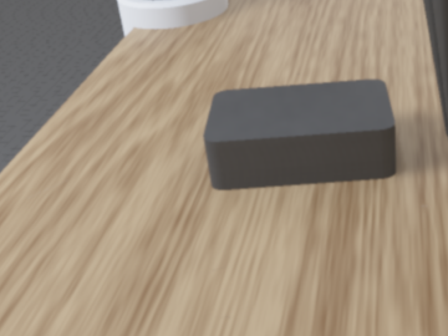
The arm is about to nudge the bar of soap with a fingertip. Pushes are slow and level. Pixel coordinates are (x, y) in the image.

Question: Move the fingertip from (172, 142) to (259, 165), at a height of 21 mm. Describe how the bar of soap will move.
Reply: It slides, and turns counterclockwise by about 30° (seen from above).
